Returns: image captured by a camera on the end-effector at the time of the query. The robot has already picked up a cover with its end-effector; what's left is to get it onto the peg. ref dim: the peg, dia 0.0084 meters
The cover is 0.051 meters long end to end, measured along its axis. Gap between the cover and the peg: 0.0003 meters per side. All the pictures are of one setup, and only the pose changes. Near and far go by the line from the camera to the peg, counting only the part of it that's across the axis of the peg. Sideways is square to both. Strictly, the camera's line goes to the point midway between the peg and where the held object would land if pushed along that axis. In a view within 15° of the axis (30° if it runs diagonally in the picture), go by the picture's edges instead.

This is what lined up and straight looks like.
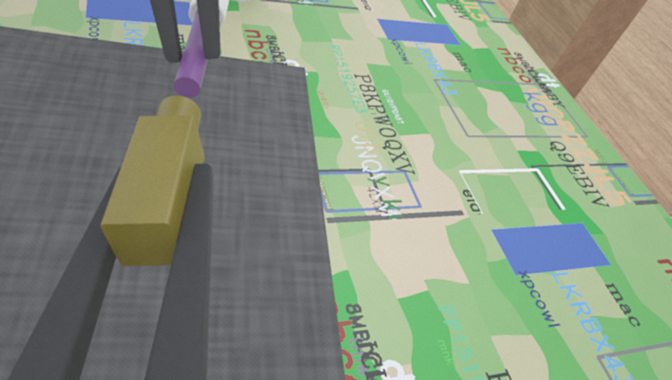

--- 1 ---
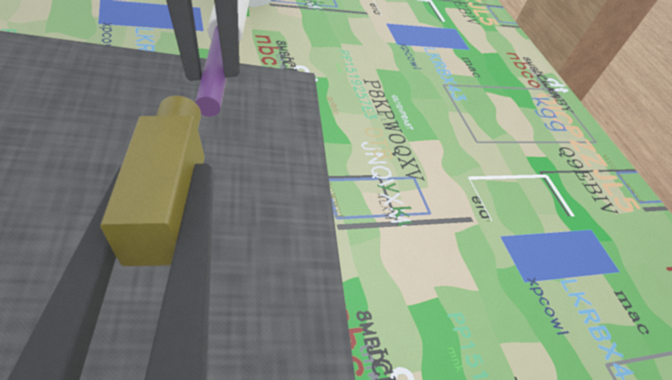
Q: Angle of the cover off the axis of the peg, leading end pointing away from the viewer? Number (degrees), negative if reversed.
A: 0
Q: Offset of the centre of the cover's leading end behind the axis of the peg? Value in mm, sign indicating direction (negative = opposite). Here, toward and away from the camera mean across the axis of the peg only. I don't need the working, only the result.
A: -3.9
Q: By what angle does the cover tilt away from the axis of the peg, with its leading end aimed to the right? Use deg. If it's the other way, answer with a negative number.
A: 0
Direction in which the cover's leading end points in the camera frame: [-0.03, -0.73, 0.68]
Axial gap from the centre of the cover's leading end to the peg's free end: 10.4 mm
